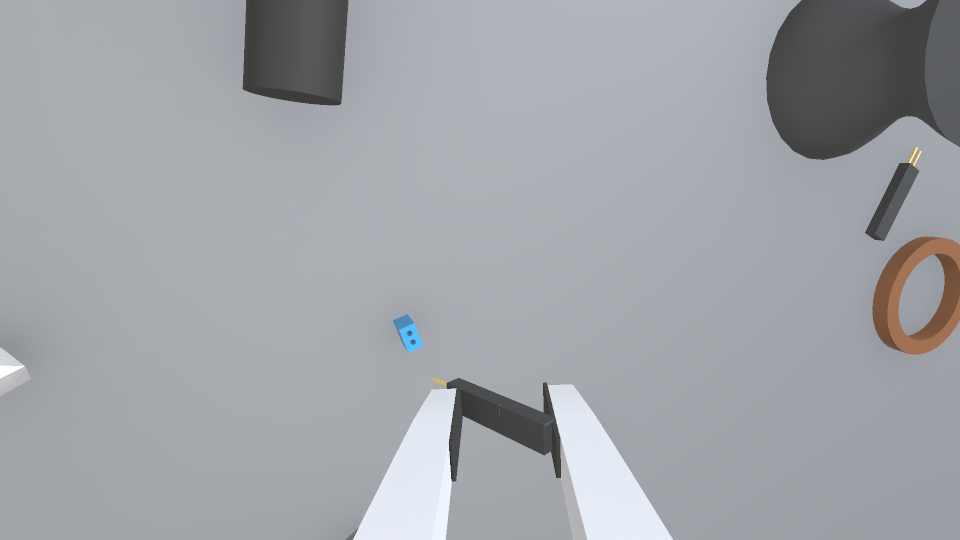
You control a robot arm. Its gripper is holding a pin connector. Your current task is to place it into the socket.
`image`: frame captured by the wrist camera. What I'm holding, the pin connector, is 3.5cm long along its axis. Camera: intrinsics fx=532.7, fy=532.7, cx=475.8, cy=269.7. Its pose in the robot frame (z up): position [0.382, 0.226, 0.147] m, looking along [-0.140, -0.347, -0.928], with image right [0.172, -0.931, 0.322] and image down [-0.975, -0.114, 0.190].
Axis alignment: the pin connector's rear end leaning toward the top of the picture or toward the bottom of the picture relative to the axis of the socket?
Up
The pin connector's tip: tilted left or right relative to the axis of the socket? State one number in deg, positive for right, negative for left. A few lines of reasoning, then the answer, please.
Tip at (434, 384)
30 mm back along its center line: (532, 428)
If it were straight, that would be at (476, 450)
The difference has a component of 61.9 px right
At about 5.18 px/mm, that's 61.9 / 5.18 = 11.9 mm
Its rear end leans asin(11.9 / 30) = 23° that way, so its tip points left
Answer: -23
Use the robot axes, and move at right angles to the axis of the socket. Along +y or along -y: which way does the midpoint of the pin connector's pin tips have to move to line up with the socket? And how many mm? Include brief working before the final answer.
Move right ≈ -1.9 mm, along [0.18, -0.98, 0.00]
Move toward the bottom of the picture ≈ -6.2 mm, along [-0.98, -0.18, 0.00]
y: -1.9 × -0.98 + -6.2 × -0.18 = 3.0 mm
Answer: 3.0 mm +y
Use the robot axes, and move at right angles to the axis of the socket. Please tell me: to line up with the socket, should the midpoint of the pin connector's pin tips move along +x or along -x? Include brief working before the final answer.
Move right ≈ -1.9 mm, along [0.18, -0.98, 0.00]
Move toward the bottom of the picture ≈ -6.2 mm, along [-0.98, -0.18, 0.00]
x: -1.9 × 0.18 + -6.2 × -0.98 = 5.7 mm
Answer: +x
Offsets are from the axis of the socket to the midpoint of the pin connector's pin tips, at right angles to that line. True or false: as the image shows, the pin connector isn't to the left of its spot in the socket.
True
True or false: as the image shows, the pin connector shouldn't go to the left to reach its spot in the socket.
False
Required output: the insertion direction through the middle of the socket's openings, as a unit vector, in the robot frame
[0.00, 0.00, -1.00]
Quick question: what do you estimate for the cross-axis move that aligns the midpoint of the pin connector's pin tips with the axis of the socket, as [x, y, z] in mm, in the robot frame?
[5.8, 3.0, 0.0]
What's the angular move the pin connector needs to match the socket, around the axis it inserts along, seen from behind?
16 degrees counterclockwise
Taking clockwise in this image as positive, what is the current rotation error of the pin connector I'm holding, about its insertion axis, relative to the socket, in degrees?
+16°
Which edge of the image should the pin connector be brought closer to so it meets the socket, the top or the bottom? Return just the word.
top
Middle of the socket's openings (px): (411, 338)
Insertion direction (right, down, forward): [-0.32, -0.19, 0.93]
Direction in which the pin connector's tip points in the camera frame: [-0.67, -0.12, 0.73]
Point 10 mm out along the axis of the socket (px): (420, 351)
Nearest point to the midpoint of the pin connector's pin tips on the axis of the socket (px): (425, 359)
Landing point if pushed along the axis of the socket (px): (419, 360)
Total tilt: 24 degrees
